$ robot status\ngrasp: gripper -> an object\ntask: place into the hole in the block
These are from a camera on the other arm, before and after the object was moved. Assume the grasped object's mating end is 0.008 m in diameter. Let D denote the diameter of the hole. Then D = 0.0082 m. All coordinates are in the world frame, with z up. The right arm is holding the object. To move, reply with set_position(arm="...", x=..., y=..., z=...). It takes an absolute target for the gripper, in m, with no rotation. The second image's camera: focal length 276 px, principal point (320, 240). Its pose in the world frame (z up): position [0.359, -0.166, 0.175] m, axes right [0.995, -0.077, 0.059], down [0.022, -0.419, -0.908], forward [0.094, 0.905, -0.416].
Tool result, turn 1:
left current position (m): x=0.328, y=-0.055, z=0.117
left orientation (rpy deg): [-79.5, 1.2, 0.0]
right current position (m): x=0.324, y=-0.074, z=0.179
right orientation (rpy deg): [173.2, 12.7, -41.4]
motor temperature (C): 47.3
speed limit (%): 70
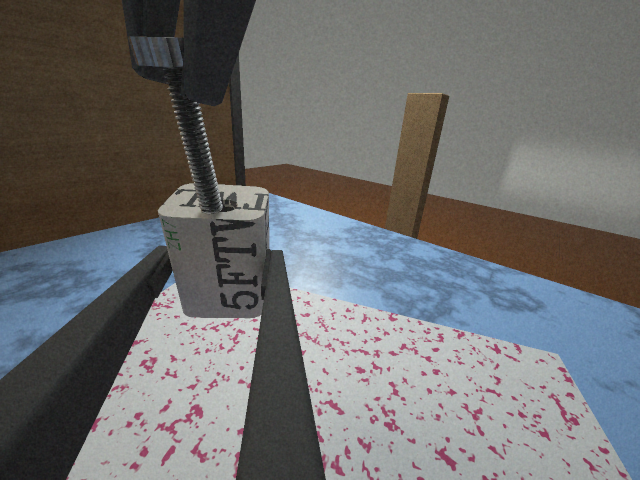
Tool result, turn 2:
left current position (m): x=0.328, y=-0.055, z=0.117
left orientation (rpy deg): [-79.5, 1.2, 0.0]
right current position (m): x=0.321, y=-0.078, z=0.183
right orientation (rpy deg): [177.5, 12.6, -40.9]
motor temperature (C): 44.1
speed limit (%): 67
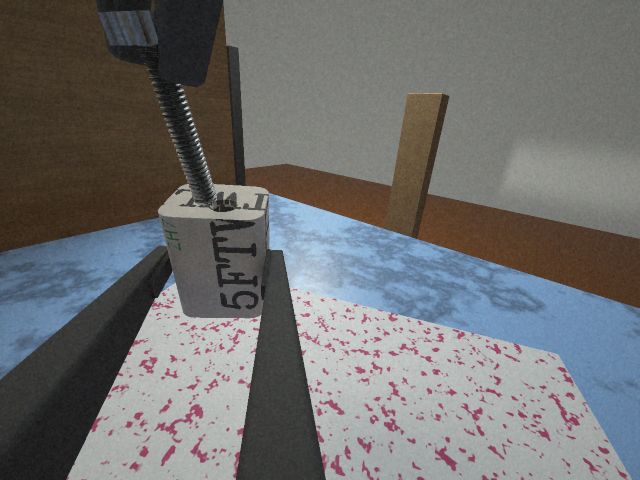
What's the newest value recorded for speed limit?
67%
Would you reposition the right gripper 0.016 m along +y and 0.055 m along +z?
set_position(arm="right", x=0.321, y=-0.062, z=0.238)
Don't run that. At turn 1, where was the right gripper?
x=0.324, y=-0.074, z=0.179
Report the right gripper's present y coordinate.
-0.078
